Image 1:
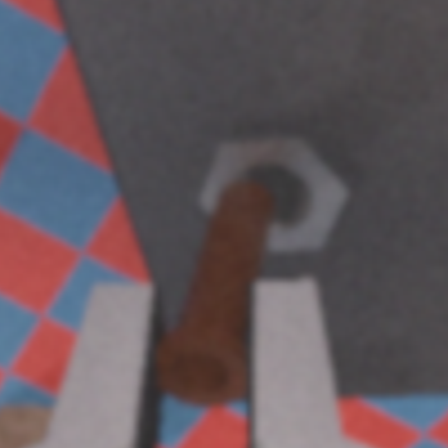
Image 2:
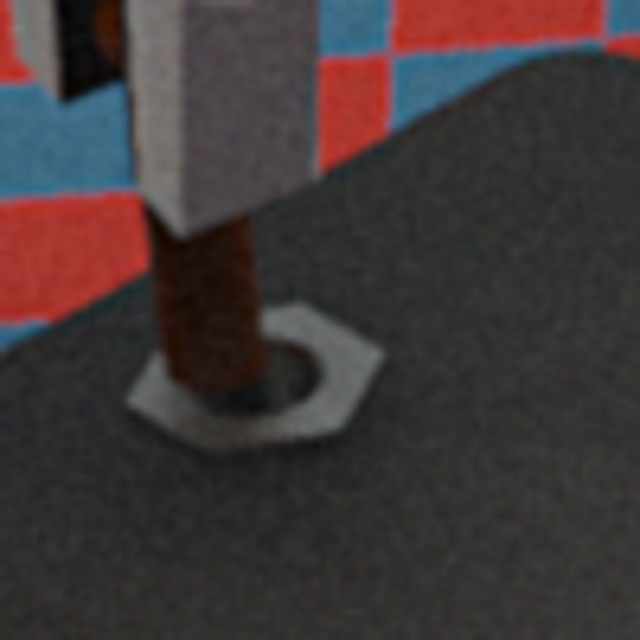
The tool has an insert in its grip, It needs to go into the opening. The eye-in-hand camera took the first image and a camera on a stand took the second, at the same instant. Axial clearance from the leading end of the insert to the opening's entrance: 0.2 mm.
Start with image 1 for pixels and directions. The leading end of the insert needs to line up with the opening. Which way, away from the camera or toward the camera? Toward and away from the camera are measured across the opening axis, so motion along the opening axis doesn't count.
Toward

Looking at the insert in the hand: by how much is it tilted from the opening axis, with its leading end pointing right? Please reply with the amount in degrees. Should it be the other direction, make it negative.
0

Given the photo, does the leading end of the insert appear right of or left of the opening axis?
Left

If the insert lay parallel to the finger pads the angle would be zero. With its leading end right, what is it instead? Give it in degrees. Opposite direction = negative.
8
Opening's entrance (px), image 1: [272, 197]
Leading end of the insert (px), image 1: [245, 205]
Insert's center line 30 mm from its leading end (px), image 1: [205, 355]
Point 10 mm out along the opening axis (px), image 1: [261, 242]
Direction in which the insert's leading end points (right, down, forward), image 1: [0.12, -0.65, 0.75]
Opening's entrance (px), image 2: [255, 377]
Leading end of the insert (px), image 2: [215, 361]
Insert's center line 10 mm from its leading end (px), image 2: [201, 258]
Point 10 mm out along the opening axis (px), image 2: [242, 273]
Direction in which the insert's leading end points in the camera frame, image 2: [0.13, 0.81, 0.58]
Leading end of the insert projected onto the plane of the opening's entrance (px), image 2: [215, 363]
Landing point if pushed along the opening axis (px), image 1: [246, 205]
